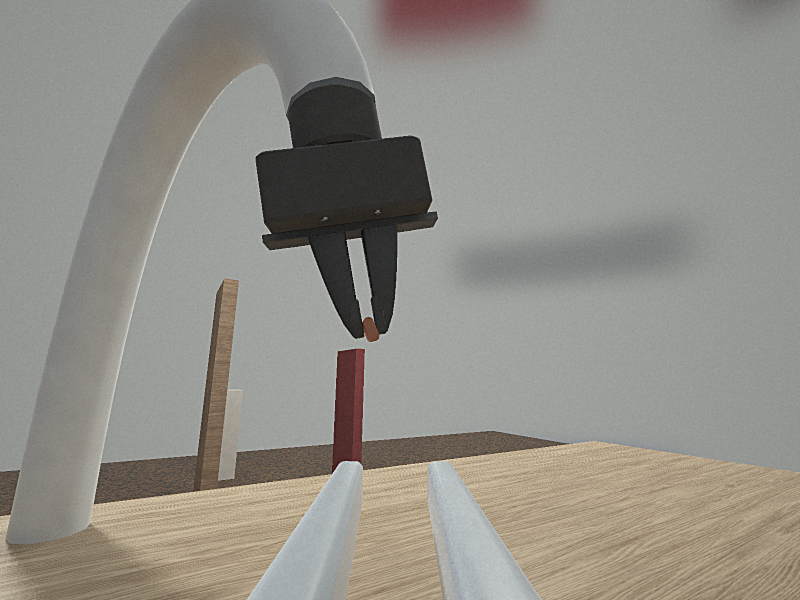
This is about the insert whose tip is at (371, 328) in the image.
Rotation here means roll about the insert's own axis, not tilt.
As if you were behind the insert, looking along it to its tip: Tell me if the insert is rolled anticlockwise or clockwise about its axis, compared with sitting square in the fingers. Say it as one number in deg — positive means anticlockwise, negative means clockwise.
-13

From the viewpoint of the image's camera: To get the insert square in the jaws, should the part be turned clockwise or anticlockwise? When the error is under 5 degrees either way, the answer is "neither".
Clockwise

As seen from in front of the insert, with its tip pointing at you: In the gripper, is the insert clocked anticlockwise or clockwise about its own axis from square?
Anticlockwise

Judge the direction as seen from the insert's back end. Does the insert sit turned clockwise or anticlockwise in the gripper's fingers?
Clockwise
